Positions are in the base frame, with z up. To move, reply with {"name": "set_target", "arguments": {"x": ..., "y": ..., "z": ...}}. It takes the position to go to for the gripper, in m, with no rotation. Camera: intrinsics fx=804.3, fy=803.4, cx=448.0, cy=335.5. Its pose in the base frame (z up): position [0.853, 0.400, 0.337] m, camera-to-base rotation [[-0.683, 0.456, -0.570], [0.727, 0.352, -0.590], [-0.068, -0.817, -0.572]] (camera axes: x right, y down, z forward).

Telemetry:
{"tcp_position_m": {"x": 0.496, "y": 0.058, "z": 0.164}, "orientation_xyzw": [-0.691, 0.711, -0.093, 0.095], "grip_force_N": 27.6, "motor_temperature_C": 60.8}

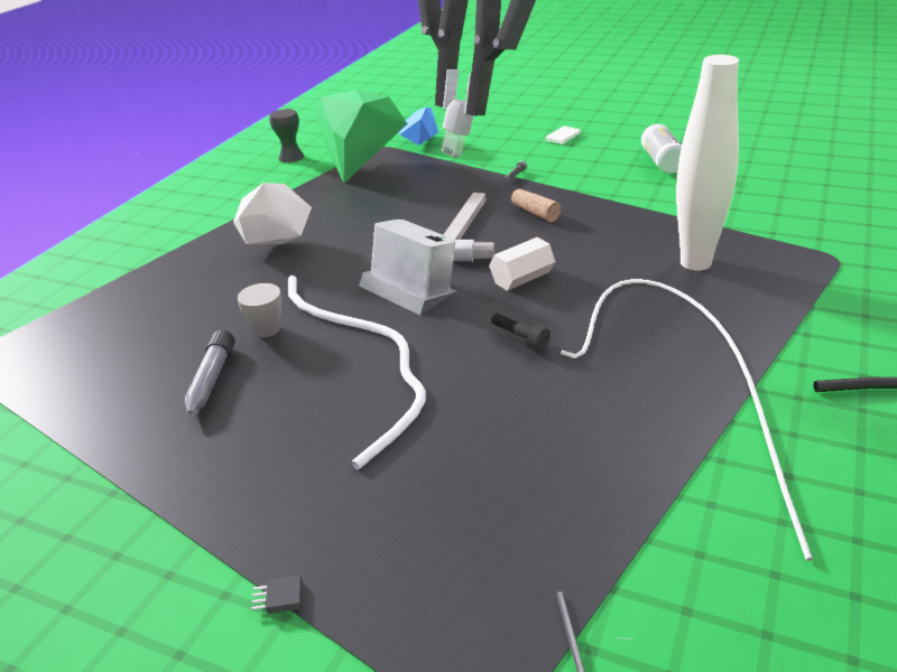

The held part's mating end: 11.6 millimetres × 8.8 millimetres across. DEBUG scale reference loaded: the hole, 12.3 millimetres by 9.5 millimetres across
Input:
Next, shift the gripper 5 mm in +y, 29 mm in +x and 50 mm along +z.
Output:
{"name": "set_target", "arguments": {"x": 0.525, "y": 0.063, "z": 0.214}}
